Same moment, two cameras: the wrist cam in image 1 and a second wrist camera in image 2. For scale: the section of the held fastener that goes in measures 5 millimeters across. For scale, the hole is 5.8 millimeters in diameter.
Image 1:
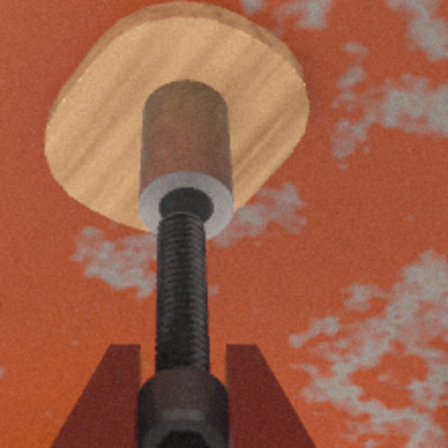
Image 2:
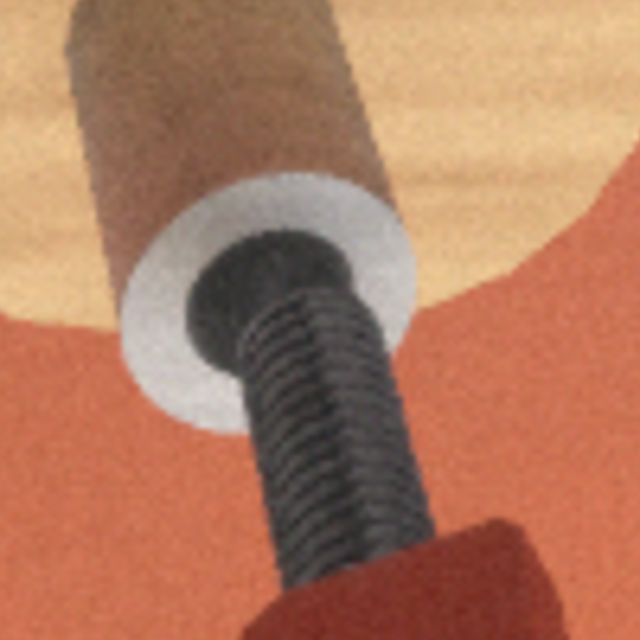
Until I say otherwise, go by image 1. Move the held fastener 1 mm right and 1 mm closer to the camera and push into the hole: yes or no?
Yes. It's already straight, so go ahead.
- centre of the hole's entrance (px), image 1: [186, 208]
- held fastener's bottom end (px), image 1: [181, 227]
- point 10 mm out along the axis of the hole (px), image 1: [186, 287]
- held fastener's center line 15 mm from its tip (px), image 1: [182, 353]
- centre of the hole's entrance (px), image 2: [270, 304]
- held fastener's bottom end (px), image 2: [308, 345]
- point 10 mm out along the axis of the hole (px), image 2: [332, 534]
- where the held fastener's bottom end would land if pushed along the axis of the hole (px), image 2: [297, 304]
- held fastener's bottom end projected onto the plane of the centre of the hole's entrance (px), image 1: [181, 213]
